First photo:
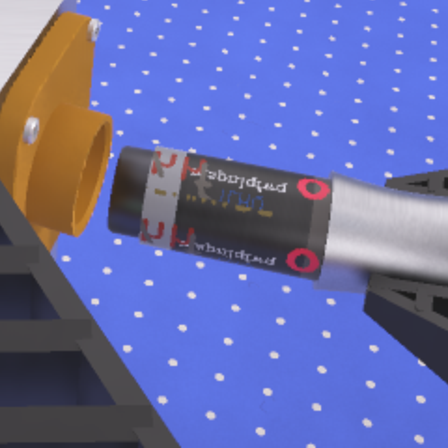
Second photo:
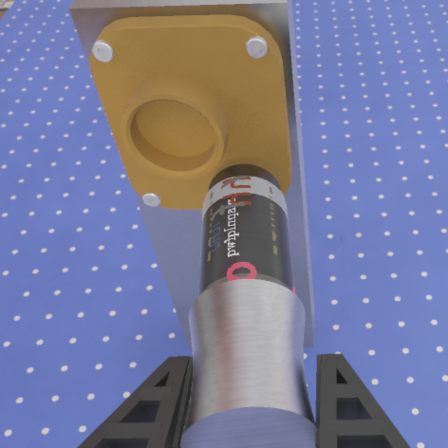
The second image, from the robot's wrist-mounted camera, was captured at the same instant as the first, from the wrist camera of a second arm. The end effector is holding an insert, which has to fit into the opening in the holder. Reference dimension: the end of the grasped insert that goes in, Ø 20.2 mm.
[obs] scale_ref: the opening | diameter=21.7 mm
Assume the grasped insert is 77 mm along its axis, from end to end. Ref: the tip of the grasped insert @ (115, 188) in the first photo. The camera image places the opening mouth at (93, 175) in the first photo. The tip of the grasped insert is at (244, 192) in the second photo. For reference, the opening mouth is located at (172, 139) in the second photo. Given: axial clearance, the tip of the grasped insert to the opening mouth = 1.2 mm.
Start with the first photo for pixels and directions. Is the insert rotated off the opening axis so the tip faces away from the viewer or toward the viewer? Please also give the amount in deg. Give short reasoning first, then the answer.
If it were straight, the insert would be seen about 80° from end-on
It's seen about 84° from end-on
Its tail end leans 84 - 80 = 4° away from the viewer, so its tip points toward the viewer
=> 4 degrees toward
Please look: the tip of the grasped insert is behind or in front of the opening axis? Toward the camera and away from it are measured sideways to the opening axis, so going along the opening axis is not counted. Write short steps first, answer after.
The first photo: tip at (115, 188), opening at (93, 175)
The second photo: tip at (244, 192), opening at (172, 139)
Let g be the gap along the axis, d the offset away from the first photo's camera, and s the offset downward in the first photo
s ≈ 1.1 mm
In the first photo it looks 5.7 mm out along the axis: 0.98 g + 0.19 d = 5.7
In the second photo it looks 22.4 mm across the axis (right is positive): 0.96 d - 0.29 s = 22.4
Solving: g = 1.2 mm, d = 23.7 mm
=> Behind
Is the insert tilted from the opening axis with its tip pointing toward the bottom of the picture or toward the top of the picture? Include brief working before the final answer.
Tip at (115, 188)
50 mm back along its center line: (341, 233)
If it were straight, that would be at (338, 254)
The difference has a component of 21.1 px toward the top of the picture
At about 4.66 px/mm, that's 21.1 / 4.66 = 4.5 mm
Its tail end leans asin(4.5 / 50) = 5° that way, so its tip points toward the bottom of the picture
=> Down
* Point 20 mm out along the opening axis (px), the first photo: (186, 203)
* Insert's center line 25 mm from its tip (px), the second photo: (246, 254)
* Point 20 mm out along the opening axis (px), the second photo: (157, 189)
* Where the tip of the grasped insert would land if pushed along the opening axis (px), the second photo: (245, 189)
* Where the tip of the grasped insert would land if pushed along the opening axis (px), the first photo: (110, 186)
